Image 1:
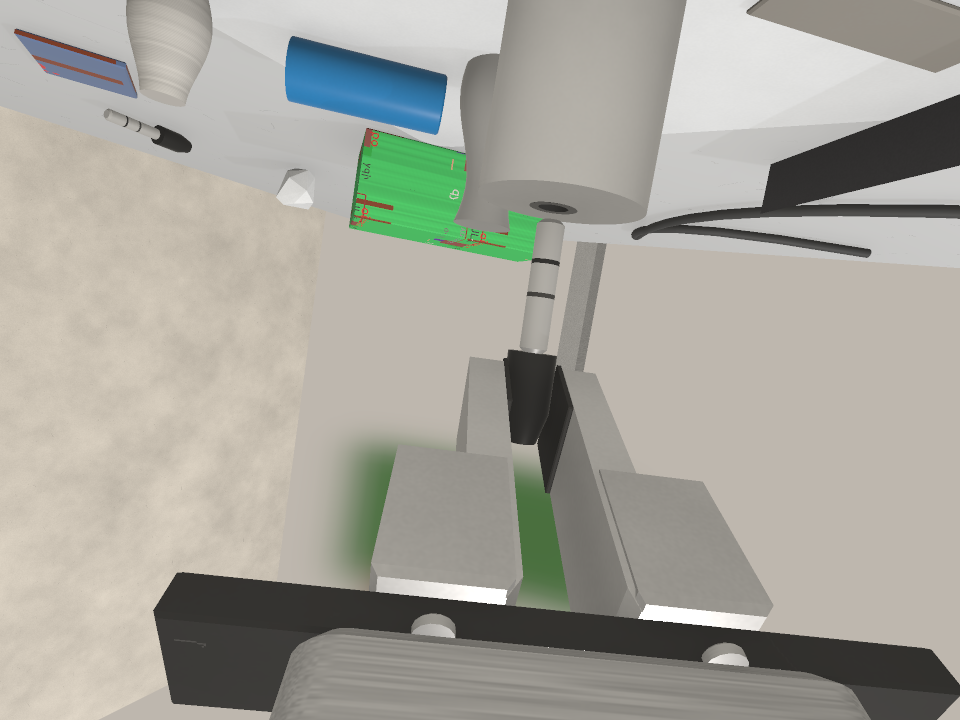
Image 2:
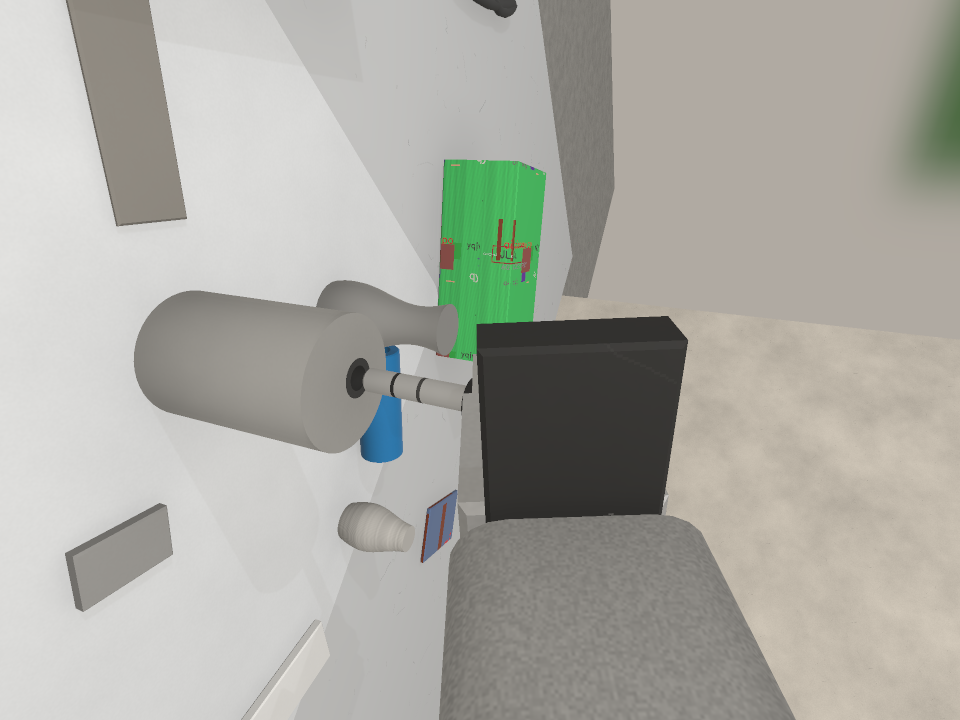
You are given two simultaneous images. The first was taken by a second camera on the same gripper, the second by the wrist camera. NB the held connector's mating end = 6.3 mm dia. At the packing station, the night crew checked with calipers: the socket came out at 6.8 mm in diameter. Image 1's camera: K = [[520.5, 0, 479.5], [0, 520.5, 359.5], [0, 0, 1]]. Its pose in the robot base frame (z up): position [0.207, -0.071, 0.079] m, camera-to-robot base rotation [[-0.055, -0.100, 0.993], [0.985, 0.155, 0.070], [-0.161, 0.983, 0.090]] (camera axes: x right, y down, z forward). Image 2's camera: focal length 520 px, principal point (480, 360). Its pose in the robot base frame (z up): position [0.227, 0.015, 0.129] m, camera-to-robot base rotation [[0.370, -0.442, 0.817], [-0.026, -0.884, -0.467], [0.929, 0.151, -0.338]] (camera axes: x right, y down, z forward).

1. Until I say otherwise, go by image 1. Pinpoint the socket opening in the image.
(553, 208)
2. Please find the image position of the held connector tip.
(551, 221)
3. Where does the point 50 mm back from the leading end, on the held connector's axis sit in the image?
(520, 438)
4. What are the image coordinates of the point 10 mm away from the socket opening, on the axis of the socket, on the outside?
(545, 252)
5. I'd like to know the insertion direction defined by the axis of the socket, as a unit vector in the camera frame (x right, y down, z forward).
[0.16, -0.98, -0.09]
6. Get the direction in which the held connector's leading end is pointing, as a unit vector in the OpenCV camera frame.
[0.14, -0.99, -0.05]
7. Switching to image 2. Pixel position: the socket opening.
(358, 378)
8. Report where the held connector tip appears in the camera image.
(367, 379)
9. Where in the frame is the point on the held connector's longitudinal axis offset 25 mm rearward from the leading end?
(452, 396)
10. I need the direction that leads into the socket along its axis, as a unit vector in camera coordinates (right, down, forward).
[-0.93, -0.15, 0.34]
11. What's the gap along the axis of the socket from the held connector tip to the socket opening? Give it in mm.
2.9 mm
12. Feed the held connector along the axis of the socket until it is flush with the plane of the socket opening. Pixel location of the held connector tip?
(358, 377)
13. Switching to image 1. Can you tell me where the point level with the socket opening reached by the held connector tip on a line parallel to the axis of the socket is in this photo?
(553, 208)
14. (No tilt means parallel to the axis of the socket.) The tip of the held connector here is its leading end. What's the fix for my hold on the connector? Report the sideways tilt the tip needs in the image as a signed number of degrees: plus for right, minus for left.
1.6°
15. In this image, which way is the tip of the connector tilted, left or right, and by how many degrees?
Left, 1.6 degrees
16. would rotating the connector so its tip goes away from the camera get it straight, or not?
no
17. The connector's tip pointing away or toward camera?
away
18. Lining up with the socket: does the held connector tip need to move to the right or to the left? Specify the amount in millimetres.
left, 0.1 mm
